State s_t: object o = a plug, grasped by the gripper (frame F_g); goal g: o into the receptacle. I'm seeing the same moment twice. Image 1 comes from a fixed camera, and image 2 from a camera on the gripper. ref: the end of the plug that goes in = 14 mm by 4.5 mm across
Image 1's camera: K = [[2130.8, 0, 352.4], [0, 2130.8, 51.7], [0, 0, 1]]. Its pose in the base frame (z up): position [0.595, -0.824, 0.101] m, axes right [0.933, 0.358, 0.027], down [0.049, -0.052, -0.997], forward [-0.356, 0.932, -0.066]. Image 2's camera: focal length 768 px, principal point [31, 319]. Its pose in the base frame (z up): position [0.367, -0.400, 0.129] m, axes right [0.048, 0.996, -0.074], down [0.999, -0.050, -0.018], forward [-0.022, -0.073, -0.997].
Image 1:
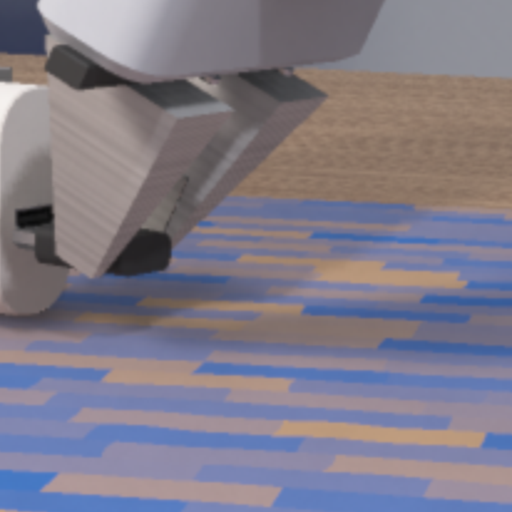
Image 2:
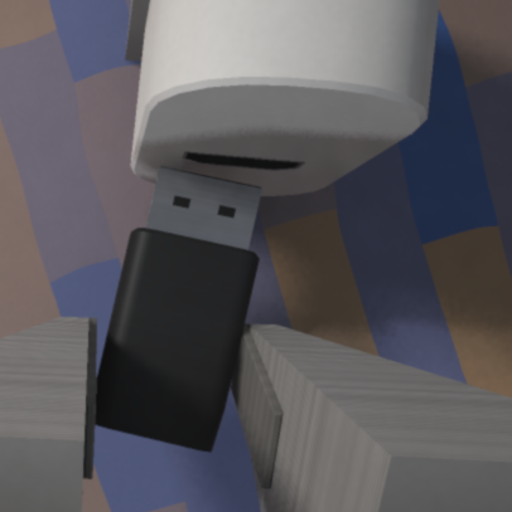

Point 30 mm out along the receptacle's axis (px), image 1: [138, 230]
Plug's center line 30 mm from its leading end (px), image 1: [125, 251]

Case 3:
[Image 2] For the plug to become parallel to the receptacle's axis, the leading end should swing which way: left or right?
Left

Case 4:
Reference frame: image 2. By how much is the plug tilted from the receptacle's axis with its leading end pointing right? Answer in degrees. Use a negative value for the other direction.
6.8
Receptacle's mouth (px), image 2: [240, 161]
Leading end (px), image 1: [32, 236]
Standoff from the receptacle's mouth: 2 mm
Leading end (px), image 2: [208, 179]
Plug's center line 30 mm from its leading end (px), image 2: [159, 390]
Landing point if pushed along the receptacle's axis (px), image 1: [26, 235]

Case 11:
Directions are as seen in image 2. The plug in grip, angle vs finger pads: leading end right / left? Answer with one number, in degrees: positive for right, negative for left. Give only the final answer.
10.7
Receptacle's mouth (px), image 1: [35, 218]
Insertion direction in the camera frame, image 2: [0.11, -0.99, 0.01]
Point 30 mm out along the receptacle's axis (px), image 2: [217, 385]

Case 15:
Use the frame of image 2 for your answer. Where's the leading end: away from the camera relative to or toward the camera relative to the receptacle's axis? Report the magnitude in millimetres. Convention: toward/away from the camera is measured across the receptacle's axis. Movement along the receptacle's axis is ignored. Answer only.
Away, 3 mm

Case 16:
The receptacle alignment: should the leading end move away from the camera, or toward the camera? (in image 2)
Toward
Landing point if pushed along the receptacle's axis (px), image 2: [210, 165]

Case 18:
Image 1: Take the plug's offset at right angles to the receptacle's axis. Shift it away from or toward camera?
Away

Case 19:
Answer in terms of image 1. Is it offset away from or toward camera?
Toward
